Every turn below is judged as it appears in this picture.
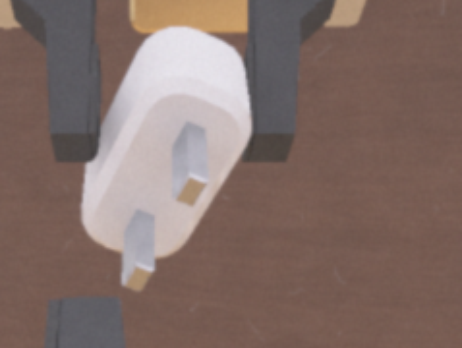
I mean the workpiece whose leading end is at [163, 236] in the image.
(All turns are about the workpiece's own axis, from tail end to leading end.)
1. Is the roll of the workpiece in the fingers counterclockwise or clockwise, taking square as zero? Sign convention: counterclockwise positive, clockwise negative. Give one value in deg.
-25
